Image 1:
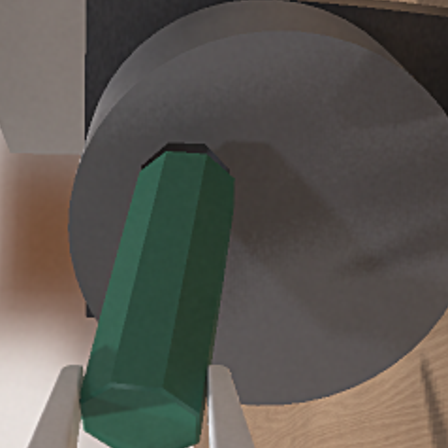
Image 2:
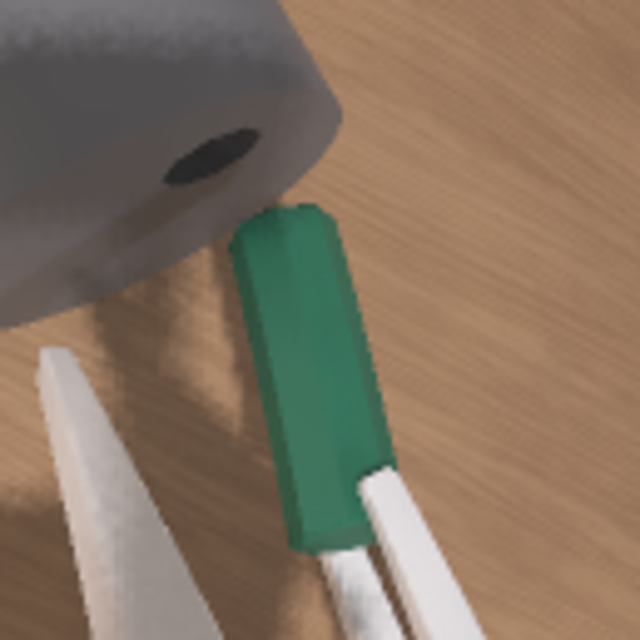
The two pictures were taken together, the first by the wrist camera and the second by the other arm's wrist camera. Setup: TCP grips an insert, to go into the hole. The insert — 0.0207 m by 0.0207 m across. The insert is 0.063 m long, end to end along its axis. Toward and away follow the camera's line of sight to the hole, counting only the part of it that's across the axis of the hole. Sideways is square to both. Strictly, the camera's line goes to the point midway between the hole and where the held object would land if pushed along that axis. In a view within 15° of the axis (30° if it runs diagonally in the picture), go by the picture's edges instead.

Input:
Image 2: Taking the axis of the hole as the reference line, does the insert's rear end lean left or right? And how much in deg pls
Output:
left, 11.6°
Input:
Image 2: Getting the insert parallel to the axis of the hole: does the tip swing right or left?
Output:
left
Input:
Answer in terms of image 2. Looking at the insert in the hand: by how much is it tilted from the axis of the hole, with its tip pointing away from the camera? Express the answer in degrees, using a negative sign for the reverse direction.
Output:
15.6
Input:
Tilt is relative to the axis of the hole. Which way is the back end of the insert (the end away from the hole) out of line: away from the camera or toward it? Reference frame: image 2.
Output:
Toward it
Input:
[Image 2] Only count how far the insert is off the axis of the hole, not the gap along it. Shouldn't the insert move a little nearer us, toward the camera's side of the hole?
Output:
Yes
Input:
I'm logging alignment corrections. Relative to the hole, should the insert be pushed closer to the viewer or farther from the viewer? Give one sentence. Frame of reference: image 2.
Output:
It should be pushed closer to the viewer.
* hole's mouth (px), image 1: (184, 184)
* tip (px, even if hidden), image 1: (187, 188)
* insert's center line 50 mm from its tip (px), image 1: (151, 366)
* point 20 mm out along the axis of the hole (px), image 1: (185, 218)
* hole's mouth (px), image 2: (212, 158)
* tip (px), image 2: (281, 230)
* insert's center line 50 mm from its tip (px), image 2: (336, 470)
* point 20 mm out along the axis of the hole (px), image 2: (257, 245)
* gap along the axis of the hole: 18.9 mm
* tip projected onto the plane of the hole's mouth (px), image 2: (238, 149)
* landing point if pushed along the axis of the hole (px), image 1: (186, 159)
